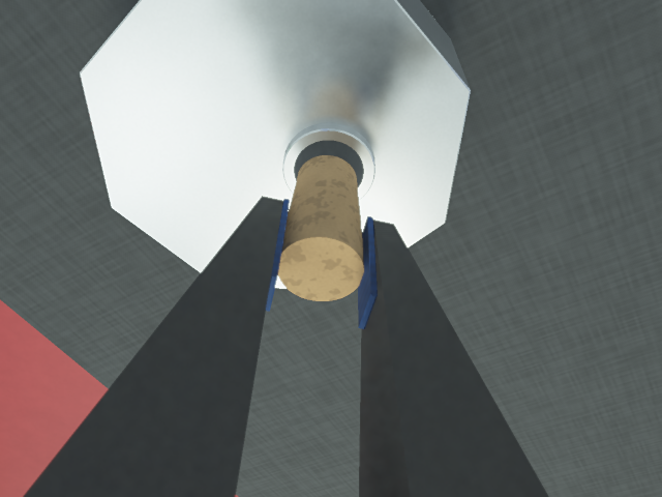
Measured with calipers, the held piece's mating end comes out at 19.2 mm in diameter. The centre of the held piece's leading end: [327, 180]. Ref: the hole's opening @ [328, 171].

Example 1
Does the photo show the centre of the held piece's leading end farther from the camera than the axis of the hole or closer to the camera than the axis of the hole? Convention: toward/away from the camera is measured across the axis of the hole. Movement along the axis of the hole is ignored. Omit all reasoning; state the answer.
Farther
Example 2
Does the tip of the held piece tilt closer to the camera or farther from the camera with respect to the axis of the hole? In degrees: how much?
3 degrees closer
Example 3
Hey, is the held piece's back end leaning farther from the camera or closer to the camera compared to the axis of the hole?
Farther
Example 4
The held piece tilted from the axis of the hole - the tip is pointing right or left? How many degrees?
0 degrees
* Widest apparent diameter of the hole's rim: 70 px
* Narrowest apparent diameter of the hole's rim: 61 px
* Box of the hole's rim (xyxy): [293, 140, 363, 201]
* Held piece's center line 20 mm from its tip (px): [323, 225]
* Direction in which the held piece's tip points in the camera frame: [0.04, -0.65, 0.76]
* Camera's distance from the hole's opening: 16.8 cm
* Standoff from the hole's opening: 2.2 mm
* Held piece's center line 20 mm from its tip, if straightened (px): [324, 222]
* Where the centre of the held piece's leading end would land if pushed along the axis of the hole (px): [327, 176]
